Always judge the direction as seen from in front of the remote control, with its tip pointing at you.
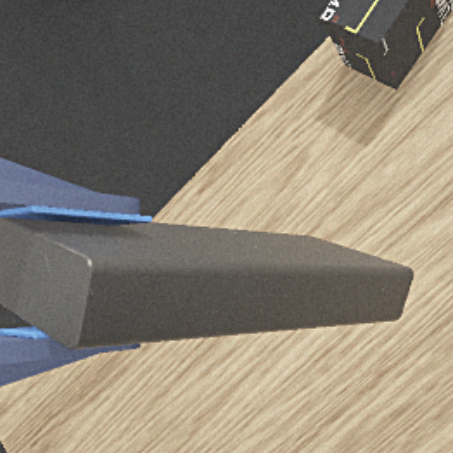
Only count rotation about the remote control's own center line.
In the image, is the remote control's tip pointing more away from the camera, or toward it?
Away

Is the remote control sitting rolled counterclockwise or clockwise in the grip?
Counterclockwise
